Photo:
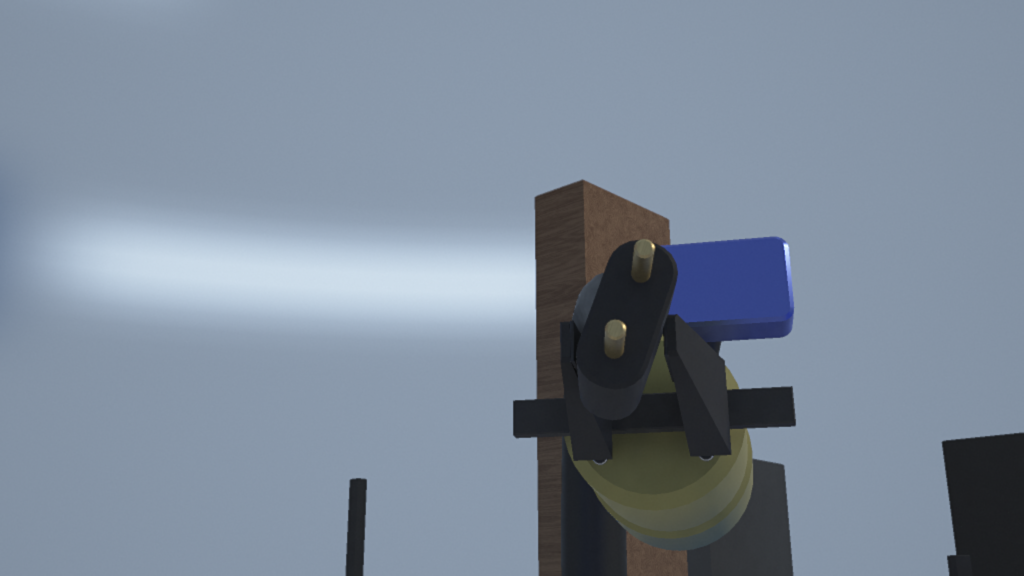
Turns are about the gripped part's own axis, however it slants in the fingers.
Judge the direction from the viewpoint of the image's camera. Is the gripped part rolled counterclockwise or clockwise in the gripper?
clockwise
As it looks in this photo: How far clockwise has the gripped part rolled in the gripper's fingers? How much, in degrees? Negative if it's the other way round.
+21.1
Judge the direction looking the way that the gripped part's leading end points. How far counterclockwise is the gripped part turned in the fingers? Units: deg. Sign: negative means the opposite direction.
+21.1
